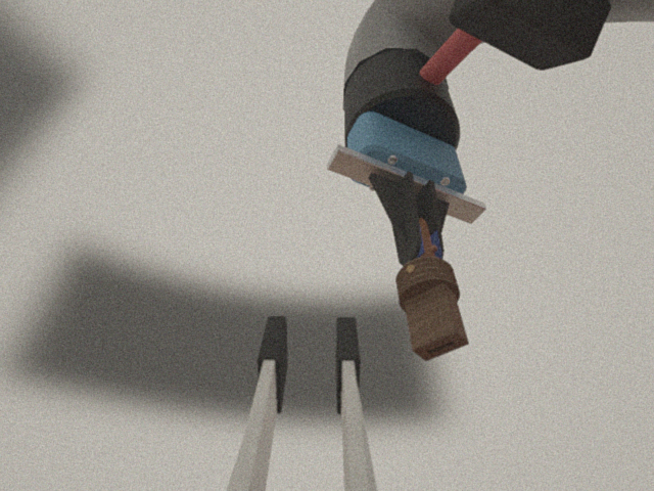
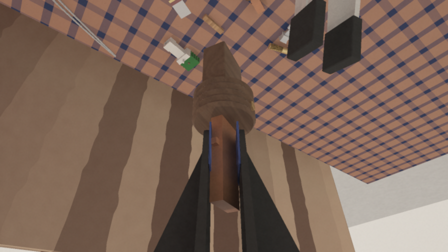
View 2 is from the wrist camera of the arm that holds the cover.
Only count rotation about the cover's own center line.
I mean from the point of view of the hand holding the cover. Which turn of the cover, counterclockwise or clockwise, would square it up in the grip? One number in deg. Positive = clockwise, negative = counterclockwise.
25

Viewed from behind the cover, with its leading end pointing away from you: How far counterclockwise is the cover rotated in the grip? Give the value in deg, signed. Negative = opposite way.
25

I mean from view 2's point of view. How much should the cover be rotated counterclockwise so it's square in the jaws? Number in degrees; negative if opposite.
-25

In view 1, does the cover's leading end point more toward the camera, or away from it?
toward

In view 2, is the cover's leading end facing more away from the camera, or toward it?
away

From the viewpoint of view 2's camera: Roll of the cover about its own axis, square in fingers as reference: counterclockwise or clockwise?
counterclockwise
